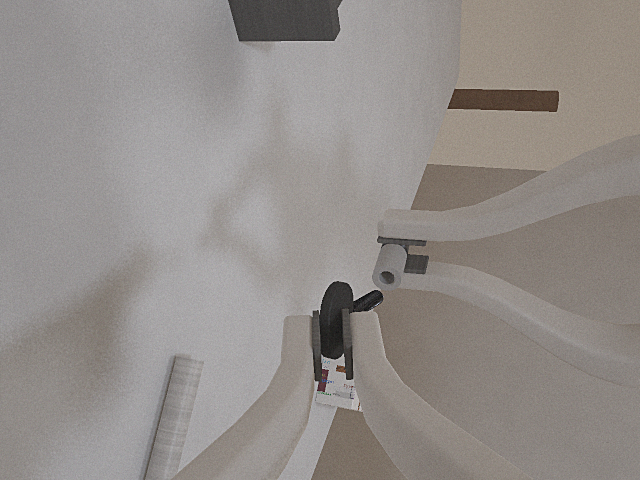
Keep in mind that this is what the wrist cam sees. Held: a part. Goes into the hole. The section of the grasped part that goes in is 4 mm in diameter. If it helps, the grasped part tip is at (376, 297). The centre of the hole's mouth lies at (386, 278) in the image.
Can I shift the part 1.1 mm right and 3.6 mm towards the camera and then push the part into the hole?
No. That move goes the wrong way. Swing the part's tail end 18° right and 16° away from the camera, pivoting on its tip. Shift the part 1.1 mm right and 3.6 mm away from the camera. Then guide it straight in.

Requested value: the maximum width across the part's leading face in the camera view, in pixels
15

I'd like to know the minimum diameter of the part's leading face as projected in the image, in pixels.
14

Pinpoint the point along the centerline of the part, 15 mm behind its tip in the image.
(352, 311)

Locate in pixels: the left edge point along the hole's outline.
(379, 276)

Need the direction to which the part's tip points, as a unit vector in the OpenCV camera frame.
[0.48, -0.15, 0.86]

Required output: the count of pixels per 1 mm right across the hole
3.5

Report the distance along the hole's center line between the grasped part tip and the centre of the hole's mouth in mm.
14.4 mm

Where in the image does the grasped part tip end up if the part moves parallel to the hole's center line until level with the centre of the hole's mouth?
(385, 267)
